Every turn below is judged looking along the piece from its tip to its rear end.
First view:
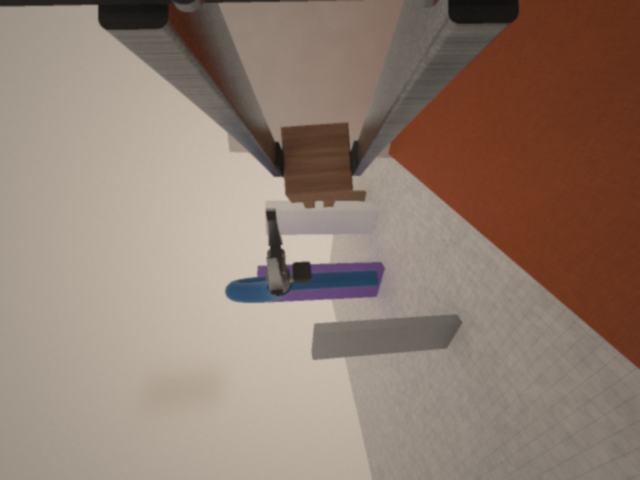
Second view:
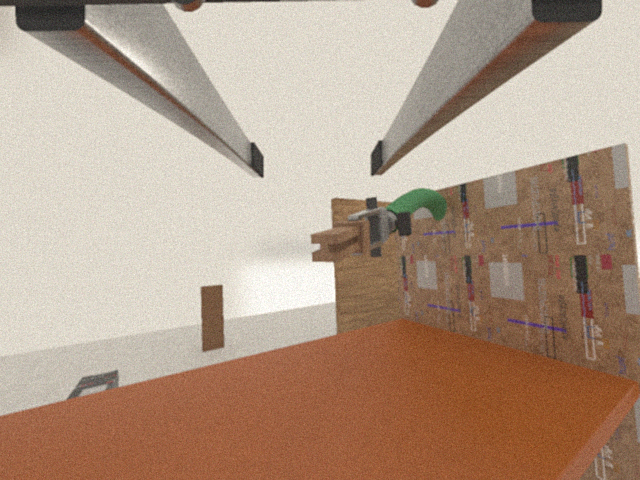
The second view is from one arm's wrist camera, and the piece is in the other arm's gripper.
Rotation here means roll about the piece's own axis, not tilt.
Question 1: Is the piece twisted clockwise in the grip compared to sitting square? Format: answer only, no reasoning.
yes
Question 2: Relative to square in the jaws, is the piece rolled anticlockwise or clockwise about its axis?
clockwise
